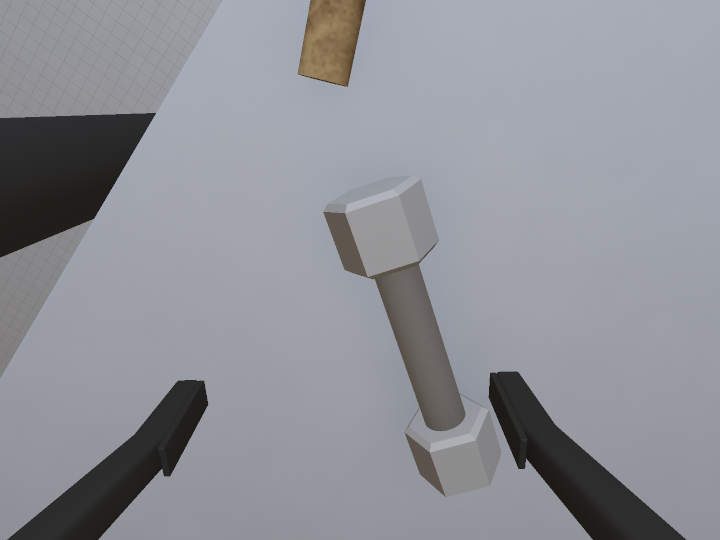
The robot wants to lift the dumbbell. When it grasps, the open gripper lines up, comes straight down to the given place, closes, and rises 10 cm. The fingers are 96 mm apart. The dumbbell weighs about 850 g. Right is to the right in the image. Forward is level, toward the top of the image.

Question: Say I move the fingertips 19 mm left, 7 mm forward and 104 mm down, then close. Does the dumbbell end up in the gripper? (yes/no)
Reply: no

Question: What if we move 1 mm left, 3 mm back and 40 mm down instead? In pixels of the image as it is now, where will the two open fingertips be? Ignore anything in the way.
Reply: (234, 344) and (462, 337)

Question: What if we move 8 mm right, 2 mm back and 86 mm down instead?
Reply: (276, 299) and (464, 293)

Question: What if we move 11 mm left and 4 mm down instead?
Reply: (178, 385) and (453, 377)

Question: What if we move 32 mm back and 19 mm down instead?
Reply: (230, 435) and (470, 429)

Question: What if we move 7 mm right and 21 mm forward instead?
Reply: (221, 335) and (517, 327)

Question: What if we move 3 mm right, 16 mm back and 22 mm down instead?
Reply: (234, 394) and (478, 388)

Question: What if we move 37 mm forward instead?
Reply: (194, 292) and (499, 282)

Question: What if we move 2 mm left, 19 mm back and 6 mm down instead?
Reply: (211, 425) and (473, 419)
